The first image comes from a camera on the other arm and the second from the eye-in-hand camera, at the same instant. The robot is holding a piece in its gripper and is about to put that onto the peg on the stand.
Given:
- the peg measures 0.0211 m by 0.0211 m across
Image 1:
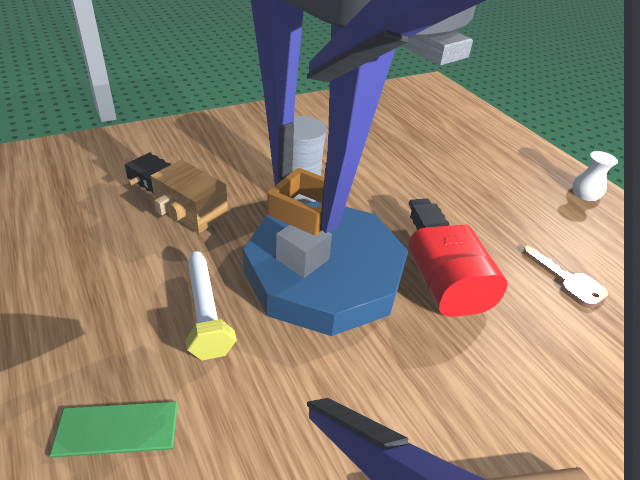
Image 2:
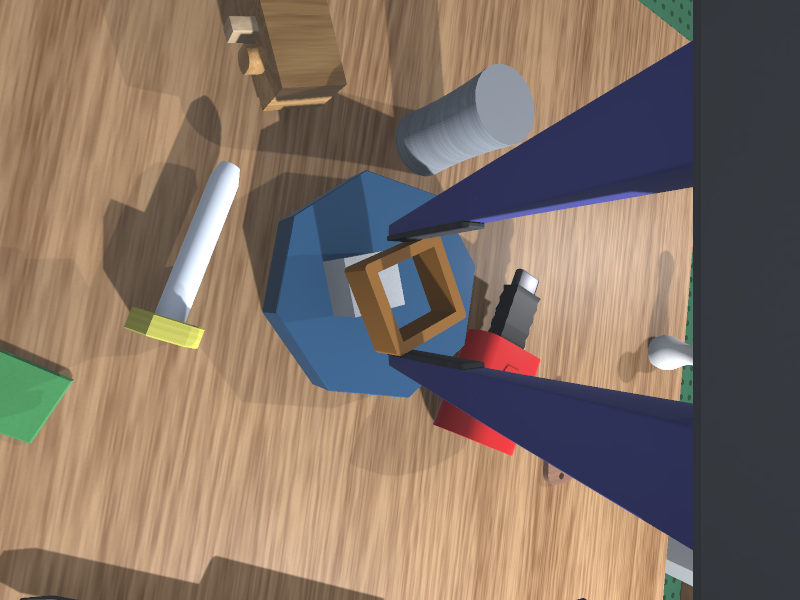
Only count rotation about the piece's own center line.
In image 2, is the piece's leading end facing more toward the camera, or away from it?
Away

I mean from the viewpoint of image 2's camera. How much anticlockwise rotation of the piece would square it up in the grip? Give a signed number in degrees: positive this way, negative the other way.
-23
